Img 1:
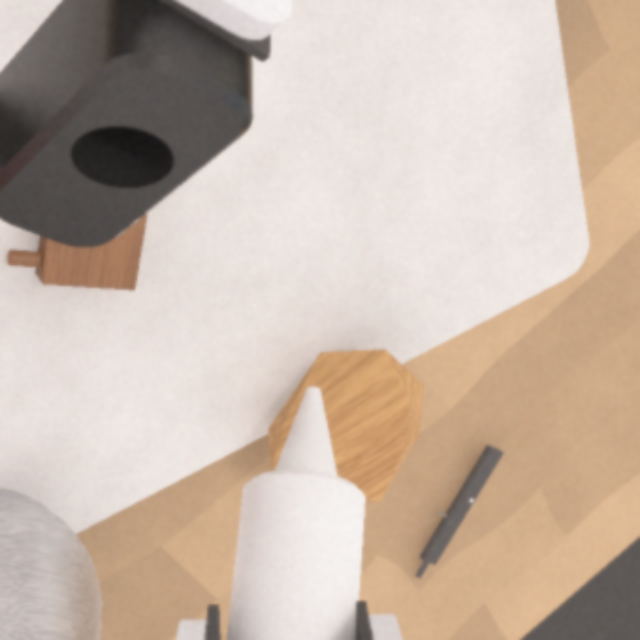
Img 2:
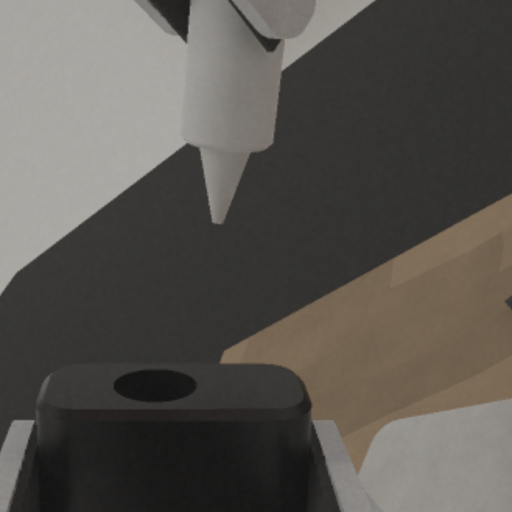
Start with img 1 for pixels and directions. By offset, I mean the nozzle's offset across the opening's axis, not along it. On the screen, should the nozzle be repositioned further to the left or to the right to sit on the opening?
It should be repositioned further to the left.
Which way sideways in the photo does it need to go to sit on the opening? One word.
left
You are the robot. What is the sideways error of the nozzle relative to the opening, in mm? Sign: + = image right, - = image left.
+26.5 mm
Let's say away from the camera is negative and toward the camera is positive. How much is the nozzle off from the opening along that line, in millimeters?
-35.1 mm
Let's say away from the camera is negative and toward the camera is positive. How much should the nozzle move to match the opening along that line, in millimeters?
+35.1 mm
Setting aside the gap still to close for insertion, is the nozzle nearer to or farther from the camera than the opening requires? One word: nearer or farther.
farther
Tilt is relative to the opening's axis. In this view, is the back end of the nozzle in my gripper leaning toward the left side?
Yes
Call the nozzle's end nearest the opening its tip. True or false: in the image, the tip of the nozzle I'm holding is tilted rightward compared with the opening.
True
